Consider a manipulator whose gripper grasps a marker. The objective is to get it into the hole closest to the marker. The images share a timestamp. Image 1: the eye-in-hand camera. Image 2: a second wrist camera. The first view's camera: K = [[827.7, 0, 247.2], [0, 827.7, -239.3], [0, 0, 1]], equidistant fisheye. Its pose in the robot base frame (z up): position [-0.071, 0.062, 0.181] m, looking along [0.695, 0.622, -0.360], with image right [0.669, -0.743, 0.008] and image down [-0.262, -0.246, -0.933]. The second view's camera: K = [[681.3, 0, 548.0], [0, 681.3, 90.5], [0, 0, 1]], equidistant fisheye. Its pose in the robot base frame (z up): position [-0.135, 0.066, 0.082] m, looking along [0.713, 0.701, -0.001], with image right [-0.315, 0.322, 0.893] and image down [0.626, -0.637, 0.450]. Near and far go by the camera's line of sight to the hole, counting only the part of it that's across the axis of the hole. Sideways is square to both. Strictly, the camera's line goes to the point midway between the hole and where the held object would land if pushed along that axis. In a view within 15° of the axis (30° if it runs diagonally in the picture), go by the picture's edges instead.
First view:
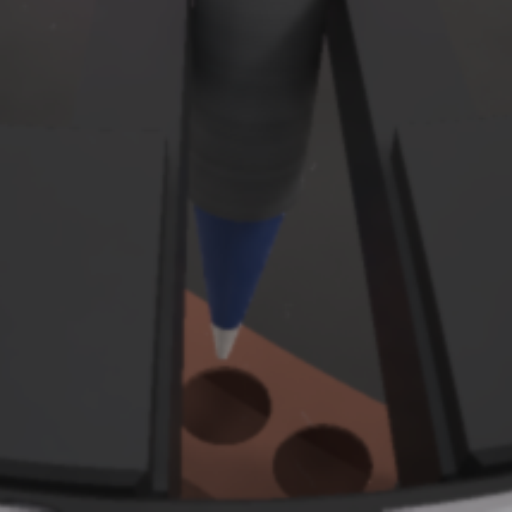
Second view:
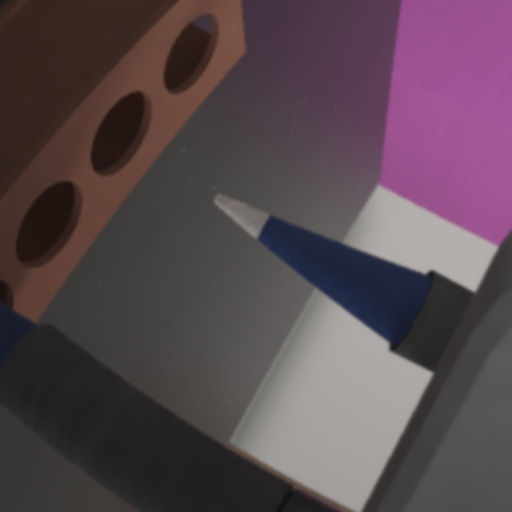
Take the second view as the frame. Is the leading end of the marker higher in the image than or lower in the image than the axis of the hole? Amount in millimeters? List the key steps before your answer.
Leading end at [216, 197], hole at [122, 134]
Gap along the axis ≈ 26.2 mm
Pushed straight in, it lands at [119, 134]
Its miss has a component of 1.7 px toward the bottom of the picture
Scale that way ≈ 4.74 px/mm
Offset = 1.7 / 4.74 = 0.4 mm
Answer: lower, 0.4 mm
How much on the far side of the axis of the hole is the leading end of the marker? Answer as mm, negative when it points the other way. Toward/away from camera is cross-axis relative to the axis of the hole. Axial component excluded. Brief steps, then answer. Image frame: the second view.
The second view: leading end at [216, 197], hole at [122, 134]
The first view: leading end at [222, 355], hole at [223, 405]
Let g be the gap along the axis, d the offset away from the second view's camera, and s the offset downward in the second view
s ≈ 0.4 mm
In the second view it looks 22.3 mm out along the axis: 0.87 g + 0.5 d = 22.3
In the first view it looks 9.9 mm out along the axis: 0.41 g + 0.85 d - 0.33 s = 9.9
Solving: g = 26.1 mm, d = -0.8 mm
Answer: -0.8
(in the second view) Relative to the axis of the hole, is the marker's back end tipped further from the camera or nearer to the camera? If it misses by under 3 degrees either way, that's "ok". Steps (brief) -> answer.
If it were straight, the marker would be seen about 69° from end-on
It's seen about 82° from end-on
Its back end leans 82 - 69 = 13° further from the camera, so its leading end points nearer to the camera
Answer: further
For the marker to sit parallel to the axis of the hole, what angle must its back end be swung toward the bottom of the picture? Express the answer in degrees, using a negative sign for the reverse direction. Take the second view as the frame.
-1
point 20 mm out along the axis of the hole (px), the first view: [222, 365]
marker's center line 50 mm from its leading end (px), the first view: [244, 156]
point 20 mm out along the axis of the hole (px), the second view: [194, 181]
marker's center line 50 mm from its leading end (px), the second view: [434, 322]
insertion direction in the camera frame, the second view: [-0.89, -0.45, 0.00]
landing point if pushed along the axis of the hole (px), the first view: [224, 408]
